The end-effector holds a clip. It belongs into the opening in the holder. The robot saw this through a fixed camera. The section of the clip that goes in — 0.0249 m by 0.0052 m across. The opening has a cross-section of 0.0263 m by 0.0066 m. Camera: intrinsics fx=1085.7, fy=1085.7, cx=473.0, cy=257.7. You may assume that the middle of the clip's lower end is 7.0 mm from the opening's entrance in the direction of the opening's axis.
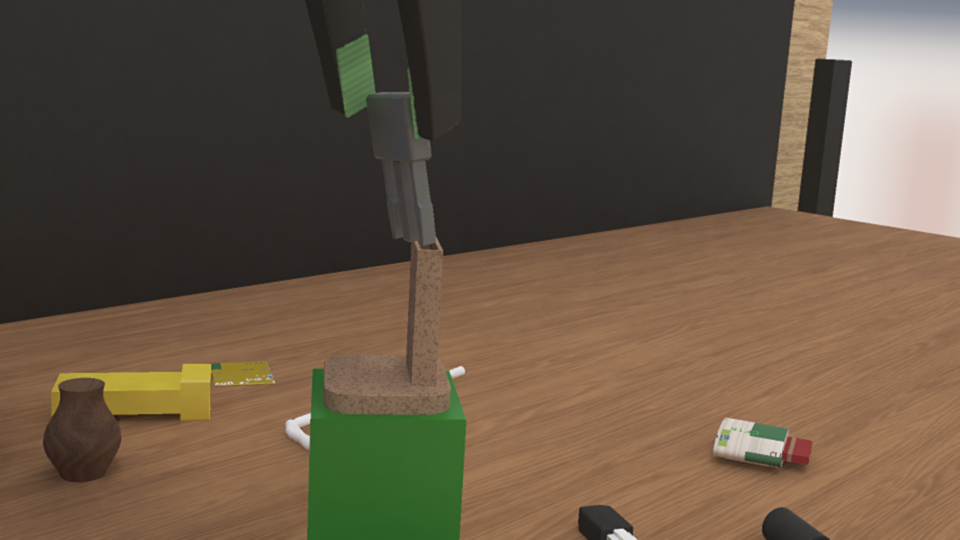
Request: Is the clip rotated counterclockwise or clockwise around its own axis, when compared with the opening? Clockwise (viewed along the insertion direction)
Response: Counterclockwise
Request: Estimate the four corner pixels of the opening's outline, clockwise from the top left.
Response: [415, 235], [432, 236], [439, 250], [420, 249]
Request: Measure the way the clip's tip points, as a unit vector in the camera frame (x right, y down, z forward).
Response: [0.13, 0.97, 0.22]
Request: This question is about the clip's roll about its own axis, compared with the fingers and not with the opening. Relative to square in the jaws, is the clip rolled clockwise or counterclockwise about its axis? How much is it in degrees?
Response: Clockwise, 22°
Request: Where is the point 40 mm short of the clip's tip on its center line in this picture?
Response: [397, 123]
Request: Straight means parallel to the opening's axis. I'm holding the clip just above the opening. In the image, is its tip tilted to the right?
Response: Yes
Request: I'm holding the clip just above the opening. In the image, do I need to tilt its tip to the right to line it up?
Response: No
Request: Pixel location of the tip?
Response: [414, 240]
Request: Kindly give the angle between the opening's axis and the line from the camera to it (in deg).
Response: 79°
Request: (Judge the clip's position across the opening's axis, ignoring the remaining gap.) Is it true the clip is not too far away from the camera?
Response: Yes
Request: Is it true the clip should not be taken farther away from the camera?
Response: No
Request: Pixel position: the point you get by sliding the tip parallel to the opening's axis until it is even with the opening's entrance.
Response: [413, 260]
